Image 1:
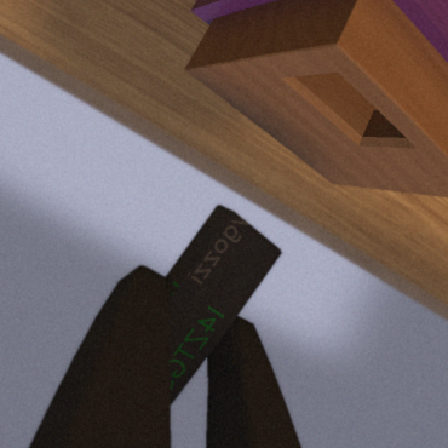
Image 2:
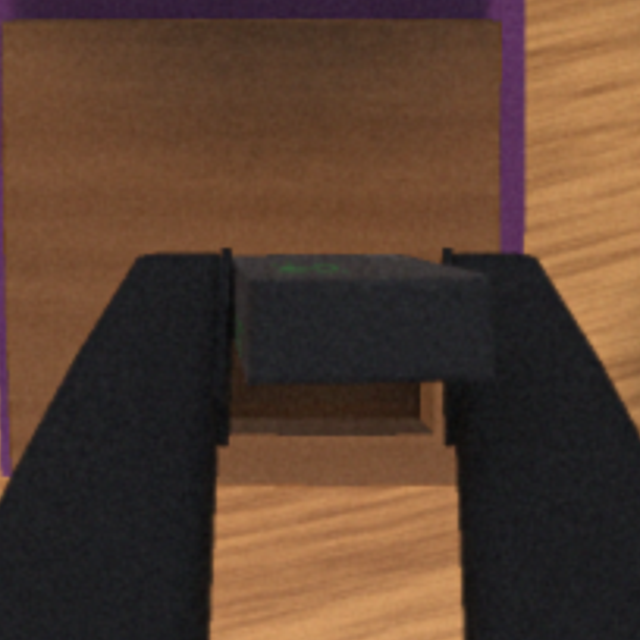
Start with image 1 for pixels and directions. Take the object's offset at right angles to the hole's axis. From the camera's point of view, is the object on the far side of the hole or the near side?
The far side

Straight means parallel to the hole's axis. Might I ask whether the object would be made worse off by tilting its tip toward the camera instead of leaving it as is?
Yes

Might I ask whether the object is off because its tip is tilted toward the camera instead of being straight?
Yes

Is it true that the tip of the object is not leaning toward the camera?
No

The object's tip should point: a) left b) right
a

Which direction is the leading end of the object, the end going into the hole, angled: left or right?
right

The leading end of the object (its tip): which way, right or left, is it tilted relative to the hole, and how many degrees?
Right, 9°

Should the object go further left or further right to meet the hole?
right

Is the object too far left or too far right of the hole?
left

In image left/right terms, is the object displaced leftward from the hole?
Yes
